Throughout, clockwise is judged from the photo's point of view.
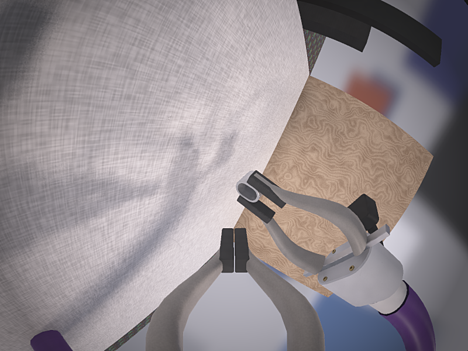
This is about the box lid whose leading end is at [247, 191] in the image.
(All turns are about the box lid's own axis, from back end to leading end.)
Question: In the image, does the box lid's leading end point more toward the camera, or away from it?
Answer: Toward

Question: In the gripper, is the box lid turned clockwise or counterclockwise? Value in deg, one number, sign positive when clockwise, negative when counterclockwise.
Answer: -7
